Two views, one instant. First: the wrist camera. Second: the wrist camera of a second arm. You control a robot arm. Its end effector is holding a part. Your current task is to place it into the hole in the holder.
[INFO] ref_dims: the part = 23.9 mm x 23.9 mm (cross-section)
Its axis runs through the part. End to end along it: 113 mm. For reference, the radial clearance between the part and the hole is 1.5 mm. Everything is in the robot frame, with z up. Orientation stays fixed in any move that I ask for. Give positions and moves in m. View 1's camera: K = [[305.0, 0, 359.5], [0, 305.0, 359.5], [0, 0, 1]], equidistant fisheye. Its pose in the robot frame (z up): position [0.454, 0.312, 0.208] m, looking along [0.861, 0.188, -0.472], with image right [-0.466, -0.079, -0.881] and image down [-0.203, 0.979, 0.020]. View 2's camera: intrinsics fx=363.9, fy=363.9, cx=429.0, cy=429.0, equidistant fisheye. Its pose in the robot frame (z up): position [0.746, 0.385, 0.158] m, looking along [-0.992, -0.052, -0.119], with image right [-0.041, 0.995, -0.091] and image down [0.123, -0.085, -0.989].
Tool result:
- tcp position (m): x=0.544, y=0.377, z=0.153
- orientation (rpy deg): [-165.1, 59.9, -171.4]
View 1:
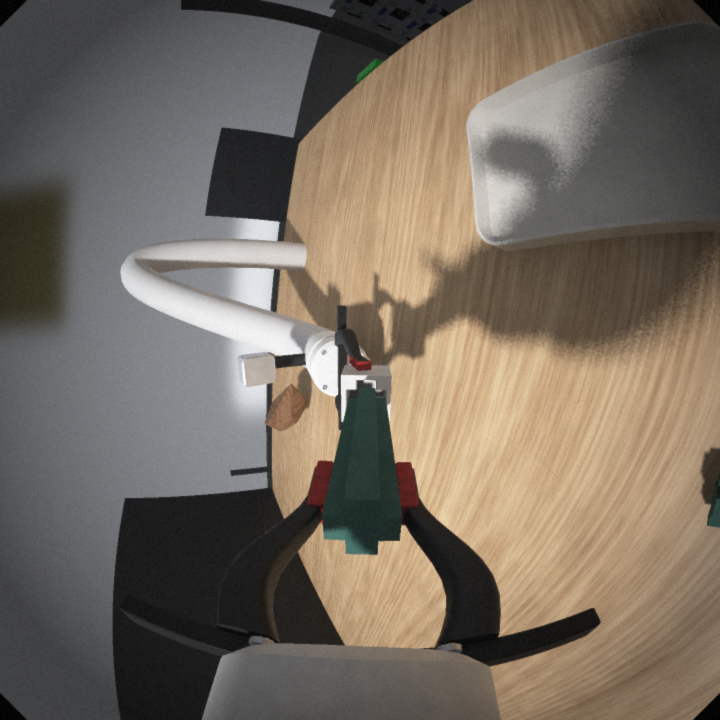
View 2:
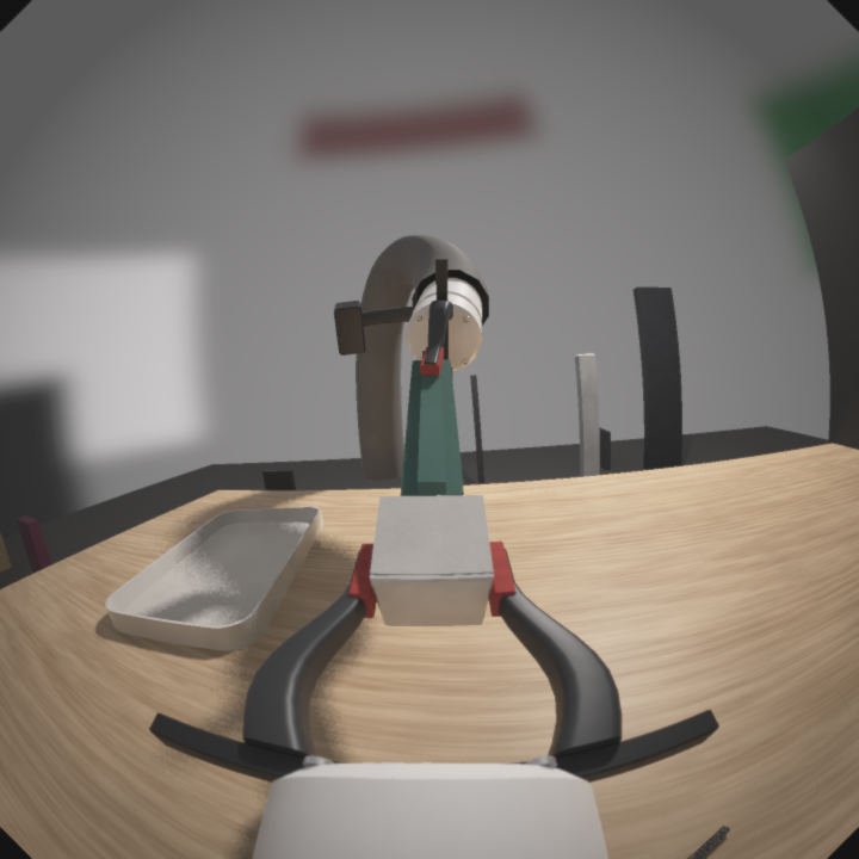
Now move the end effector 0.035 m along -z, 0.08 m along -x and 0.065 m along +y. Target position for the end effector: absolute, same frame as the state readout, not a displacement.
x=0.464, y=0.442, z=0.118
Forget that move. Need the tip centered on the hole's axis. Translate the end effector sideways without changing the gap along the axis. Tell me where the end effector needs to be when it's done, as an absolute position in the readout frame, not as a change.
x=0.544, y=0.377, z=0.154
